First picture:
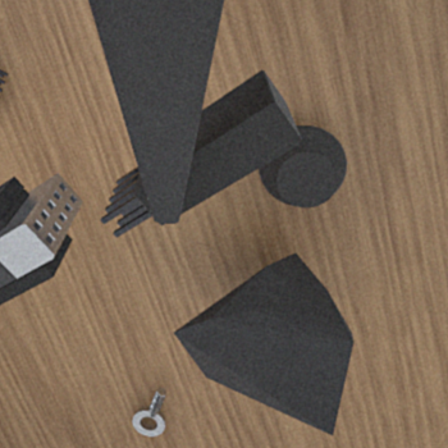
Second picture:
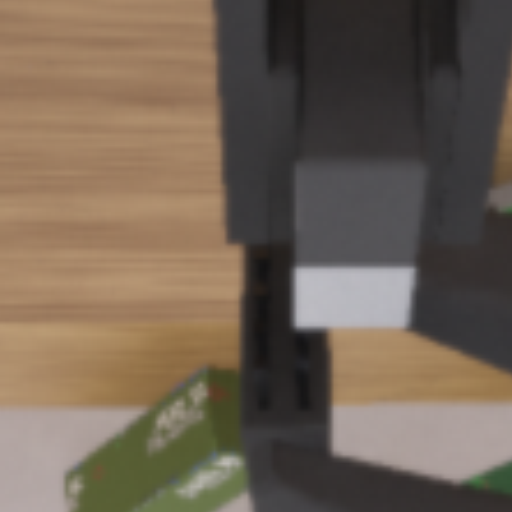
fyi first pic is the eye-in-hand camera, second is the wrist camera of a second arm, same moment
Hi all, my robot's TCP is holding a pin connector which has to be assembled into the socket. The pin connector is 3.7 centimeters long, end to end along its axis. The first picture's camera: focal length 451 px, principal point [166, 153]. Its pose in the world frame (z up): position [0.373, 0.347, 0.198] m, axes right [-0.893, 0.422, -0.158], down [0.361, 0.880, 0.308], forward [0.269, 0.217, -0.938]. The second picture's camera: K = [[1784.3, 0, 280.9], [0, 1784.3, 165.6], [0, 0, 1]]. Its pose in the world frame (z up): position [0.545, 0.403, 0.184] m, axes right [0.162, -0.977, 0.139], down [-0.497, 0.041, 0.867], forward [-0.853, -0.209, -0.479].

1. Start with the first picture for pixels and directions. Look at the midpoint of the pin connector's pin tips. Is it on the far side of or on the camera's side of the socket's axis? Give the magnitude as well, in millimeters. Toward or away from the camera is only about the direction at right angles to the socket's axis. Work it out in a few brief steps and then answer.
The first picture: tip at [116, 207], socket at [57, 211]
The second picture: tip at [280, 288], socket at [348, 223]
Let g be the gap along the axis, d the offset away from the first picture's camera, and s the offset downward in the first picture
s ≈ 5.1 mm
In the first picture it looks 10.0 mm out along the axis: 0.81 g + 0.59 d - 0.02 s = 10.0
In the second picture it looks 5.9 mm out along the axis: 0.51 g - 0.79 d + 0.35 s = 5.9
Solving: g = 11.1 mm, d = 1.9 mm
=> far side, 1.9 mm

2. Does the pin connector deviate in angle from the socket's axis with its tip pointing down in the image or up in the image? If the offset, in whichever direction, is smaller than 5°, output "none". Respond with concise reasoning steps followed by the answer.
Tip at [116, 207]
30 mm back along its center line: [246, 123]
If it were straight, that would be at [250, 131]
The difference has a component of 8.4 px up in the image
At about 5.81 px/mm, that's 8.4 / 5.81 = 1.4 mm
Its tail end leans asin(1.4 / 30) = 3° that way, so its tip points down in the image
=> none

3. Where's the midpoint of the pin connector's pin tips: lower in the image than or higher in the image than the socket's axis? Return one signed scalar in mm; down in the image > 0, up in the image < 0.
5.1
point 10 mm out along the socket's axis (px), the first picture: [94, 189]
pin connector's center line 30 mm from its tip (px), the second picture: [292, 420]
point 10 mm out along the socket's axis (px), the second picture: [344, 283]
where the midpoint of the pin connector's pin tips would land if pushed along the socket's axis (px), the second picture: [280, 222]
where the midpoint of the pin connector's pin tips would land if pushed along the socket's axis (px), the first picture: [74, 230]
